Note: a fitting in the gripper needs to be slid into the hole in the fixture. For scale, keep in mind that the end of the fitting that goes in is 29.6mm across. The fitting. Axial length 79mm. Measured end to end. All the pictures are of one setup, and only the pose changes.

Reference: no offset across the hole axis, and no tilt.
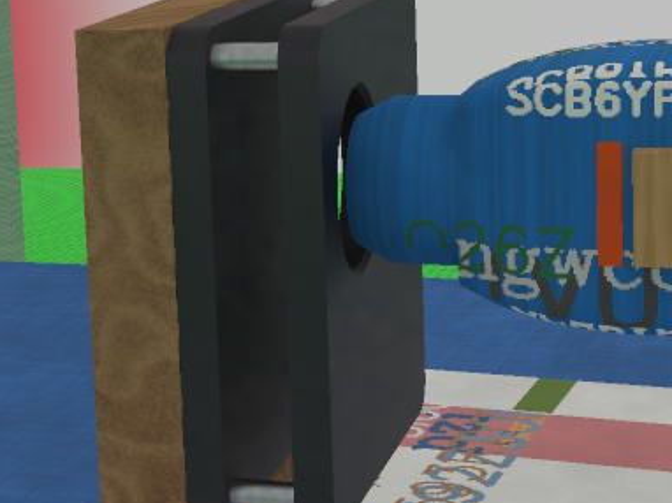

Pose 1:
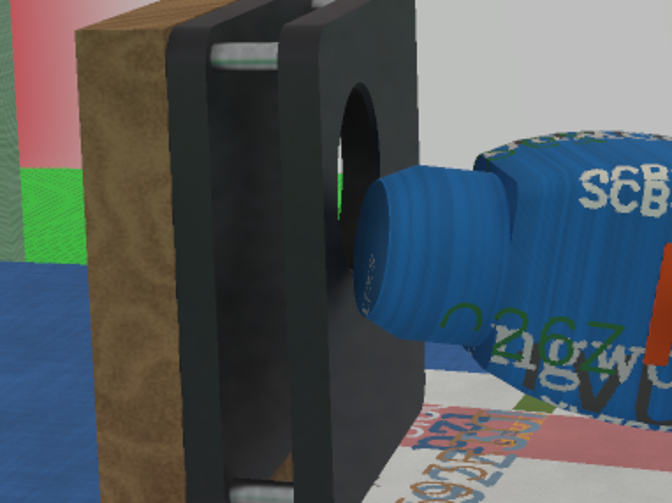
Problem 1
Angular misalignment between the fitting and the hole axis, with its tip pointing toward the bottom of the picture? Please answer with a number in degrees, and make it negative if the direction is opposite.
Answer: -5

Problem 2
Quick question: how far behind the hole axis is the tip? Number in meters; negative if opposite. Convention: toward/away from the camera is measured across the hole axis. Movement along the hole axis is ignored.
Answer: -0.0148

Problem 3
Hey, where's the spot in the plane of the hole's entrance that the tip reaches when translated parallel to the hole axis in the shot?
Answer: (339, 247)

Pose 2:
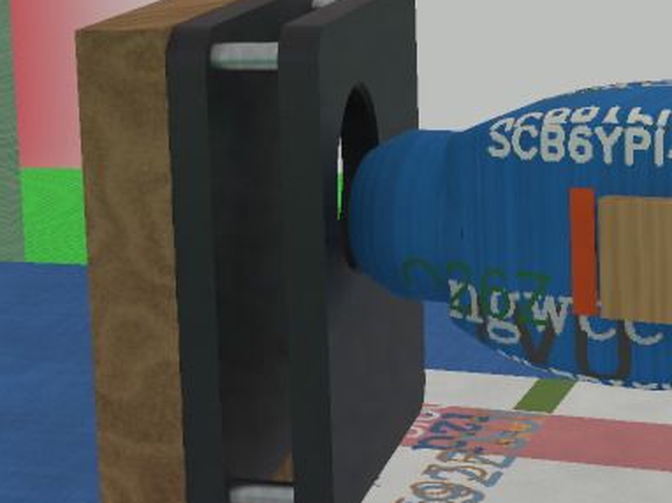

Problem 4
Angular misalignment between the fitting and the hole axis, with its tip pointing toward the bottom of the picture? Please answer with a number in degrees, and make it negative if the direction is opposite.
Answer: -2

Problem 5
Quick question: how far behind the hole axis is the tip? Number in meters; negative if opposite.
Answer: -0.0001

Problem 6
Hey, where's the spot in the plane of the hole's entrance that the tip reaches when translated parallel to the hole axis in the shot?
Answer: (359, 211)

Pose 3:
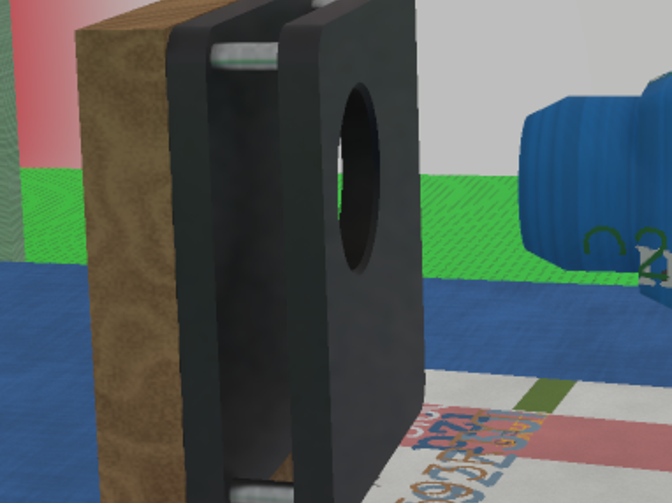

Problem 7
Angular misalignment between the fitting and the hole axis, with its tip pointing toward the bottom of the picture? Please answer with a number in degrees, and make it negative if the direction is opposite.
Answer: 0

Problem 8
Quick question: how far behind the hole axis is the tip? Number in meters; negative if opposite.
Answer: +0.0001

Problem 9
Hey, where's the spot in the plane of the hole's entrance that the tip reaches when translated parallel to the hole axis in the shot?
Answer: (359, 180)

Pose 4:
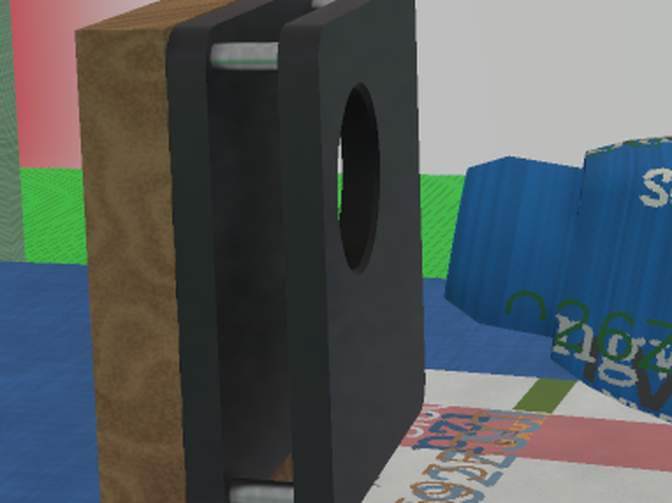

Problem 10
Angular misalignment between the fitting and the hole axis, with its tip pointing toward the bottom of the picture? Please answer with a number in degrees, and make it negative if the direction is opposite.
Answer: -9

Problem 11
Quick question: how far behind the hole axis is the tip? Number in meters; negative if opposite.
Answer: +0.0026

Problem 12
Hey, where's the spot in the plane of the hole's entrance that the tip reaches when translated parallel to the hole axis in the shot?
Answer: (362, 230)

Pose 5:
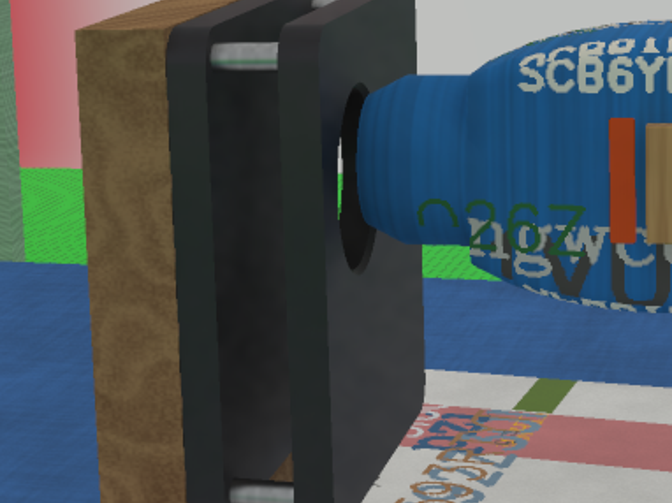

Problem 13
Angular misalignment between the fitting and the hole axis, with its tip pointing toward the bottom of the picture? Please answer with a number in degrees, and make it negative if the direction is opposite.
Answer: 0

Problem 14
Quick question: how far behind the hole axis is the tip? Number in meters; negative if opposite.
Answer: -0.0004

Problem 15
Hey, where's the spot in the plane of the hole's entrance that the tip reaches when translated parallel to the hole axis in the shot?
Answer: (359, 159)

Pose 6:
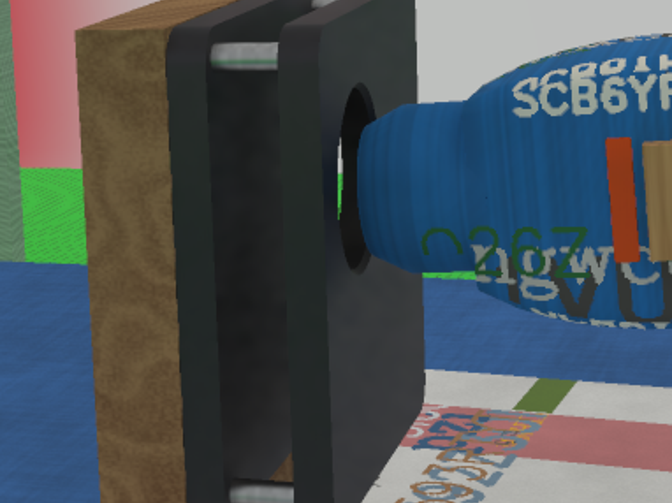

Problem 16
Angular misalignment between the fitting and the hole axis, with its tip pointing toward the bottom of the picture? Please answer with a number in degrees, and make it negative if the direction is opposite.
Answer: +4

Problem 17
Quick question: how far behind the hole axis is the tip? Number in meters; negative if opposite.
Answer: +0.0005

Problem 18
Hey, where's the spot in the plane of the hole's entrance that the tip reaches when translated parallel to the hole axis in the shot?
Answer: (360, 190)

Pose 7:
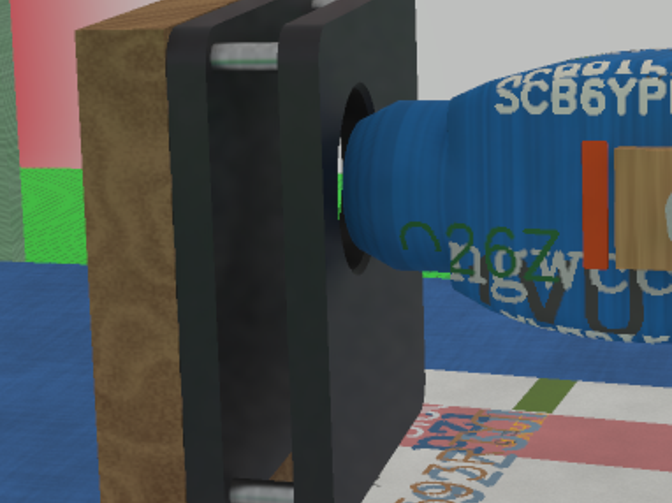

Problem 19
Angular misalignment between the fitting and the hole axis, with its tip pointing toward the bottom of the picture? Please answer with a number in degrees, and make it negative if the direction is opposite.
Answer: -1

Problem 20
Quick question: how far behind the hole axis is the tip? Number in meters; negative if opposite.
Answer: -0.0026

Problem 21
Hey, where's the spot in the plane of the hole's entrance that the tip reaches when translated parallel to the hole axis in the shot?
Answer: (356, 183)
